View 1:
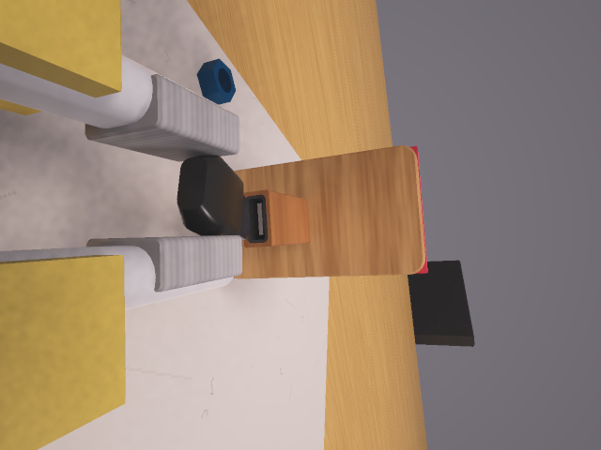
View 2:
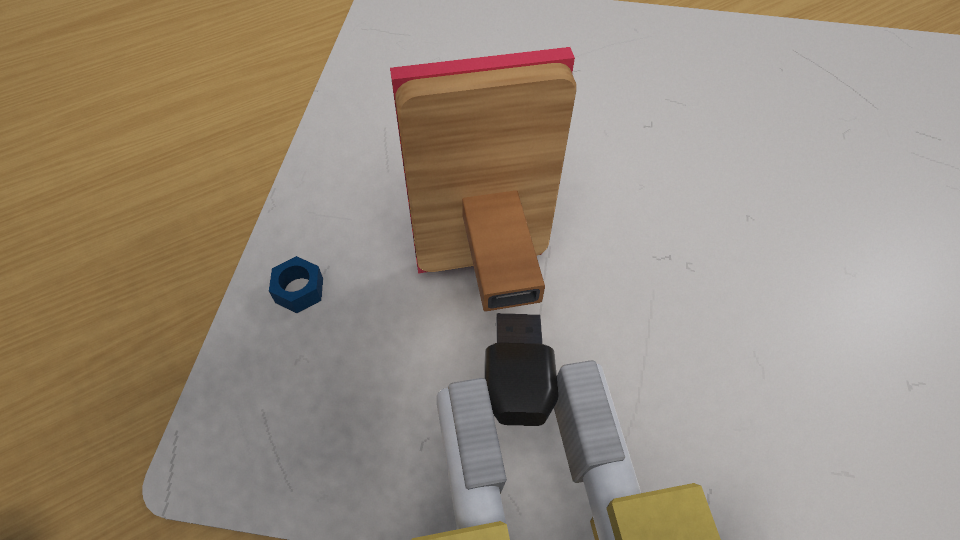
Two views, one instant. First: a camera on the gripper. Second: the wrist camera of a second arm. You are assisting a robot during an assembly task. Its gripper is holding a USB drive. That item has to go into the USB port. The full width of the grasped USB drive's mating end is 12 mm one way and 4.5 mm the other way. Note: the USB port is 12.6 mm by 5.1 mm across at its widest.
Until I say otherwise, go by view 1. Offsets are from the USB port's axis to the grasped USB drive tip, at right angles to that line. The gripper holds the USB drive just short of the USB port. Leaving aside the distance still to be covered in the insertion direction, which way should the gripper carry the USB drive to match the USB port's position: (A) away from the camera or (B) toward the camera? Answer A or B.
B

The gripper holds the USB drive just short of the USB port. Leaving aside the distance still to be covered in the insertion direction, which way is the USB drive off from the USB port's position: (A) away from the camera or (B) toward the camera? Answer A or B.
A

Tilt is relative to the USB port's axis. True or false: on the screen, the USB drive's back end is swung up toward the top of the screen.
True

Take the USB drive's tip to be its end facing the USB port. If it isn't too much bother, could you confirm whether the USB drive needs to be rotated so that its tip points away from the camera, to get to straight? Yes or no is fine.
No

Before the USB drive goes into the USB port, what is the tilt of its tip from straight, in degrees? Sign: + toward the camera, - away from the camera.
-11°

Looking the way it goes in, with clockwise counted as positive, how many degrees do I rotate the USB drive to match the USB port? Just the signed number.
-3
